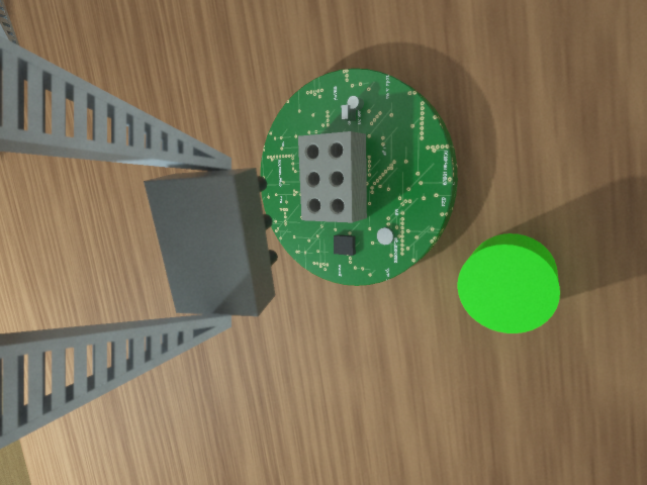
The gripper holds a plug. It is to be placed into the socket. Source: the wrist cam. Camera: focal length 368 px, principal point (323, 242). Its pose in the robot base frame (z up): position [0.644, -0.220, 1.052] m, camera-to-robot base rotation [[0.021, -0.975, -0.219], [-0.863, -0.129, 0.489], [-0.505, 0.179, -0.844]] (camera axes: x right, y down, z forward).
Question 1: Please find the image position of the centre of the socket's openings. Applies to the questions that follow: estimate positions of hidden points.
(324, 178)
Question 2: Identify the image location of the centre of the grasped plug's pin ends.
(248, 221)
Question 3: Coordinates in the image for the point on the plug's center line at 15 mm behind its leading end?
(225, 235)
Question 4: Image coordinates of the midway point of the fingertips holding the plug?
(227, 242)
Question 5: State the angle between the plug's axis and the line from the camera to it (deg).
30.3
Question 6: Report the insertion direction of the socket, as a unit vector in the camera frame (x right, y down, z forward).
[0.50, -0.18, 0.84]
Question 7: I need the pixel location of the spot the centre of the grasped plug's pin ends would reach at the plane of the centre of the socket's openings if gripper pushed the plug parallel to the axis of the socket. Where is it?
(330, 205)
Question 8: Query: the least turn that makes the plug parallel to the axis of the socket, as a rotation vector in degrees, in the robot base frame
[-16, 7, 0]
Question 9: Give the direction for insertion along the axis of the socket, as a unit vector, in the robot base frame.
[0.00, 0.00, -1.00]
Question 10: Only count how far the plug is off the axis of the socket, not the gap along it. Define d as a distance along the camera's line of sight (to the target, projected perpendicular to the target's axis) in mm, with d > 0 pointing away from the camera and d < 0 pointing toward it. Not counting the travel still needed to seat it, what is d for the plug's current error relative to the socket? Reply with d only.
-1
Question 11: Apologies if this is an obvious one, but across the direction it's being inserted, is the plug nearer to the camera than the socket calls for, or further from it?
nearer
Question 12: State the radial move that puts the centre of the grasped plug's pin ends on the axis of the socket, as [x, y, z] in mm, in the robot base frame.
[11.8, 3.4, 0.0]
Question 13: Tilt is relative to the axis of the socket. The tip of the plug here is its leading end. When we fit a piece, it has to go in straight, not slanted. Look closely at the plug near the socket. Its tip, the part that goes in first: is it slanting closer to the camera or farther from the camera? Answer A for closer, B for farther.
B
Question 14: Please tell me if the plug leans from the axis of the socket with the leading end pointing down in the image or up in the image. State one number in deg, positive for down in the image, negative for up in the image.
-9.4
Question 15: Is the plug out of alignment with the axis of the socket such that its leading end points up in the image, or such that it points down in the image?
Up
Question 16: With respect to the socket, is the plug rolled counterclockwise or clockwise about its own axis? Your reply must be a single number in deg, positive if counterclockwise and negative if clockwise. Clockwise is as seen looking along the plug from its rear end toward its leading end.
0.9
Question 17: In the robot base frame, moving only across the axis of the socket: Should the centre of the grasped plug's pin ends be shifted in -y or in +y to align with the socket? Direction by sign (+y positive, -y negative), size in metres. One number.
0.003
